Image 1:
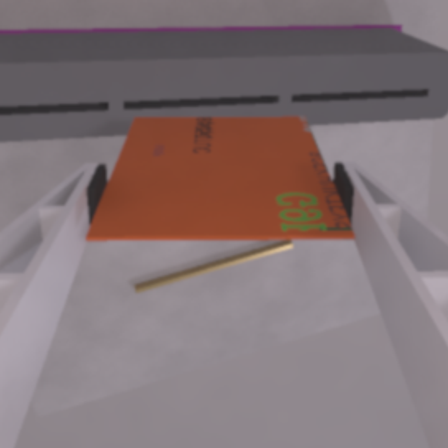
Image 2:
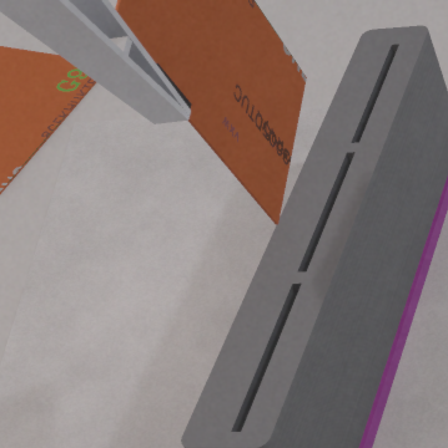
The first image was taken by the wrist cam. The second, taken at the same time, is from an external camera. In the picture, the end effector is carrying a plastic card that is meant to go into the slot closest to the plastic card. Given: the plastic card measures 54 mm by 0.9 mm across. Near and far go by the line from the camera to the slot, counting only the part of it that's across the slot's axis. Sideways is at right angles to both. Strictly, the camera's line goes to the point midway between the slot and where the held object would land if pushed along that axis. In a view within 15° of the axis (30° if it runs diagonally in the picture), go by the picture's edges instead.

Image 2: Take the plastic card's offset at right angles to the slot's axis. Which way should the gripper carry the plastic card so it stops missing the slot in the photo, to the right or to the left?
It should carry it to the right.

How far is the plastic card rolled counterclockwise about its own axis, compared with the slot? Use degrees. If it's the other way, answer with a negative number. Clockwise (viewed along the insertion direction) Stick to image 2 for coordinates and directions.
2

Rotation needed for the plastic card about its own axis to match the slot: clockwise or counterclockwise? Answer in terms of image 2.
Clockwise

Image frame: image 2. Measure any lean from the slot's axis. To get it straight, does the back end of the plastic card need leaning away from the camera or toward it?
Away from the camera

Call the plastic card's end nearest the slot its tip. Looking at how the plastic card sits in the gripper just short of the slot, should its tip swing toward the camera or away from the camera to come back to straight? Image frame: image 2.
Its tip should swing 12° toward the camera.

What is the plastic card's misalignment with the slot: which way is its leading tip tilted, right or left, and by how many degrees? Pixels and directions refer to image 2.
Right, 9 degrees

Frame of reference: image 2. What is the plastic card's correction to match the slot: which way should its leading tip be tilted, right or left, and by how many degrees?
Left, 9 degrees
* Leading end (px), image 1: [220, 117]
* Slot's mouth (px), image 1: [203, 102]
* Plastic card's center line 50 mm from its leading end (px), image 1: [220, 174]
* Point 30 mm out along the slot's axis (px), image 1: [226, 129]
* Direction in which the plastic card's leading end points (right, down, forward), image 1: [-0.01, -0.40, 0.92]
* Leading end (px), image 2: [291, 149]
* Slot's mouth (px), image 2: [327, 209]
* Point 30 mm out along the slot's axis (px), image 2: [294, 134]
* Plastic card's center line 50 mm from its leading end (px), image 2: [209, 39]
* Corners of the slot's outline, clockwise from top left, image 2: [346, 152], [355, 152], [306, 271], [297, 271]
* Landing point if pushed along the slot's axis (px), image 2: [319, 211]
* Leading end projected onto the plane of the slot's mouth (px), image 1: [201, 95]
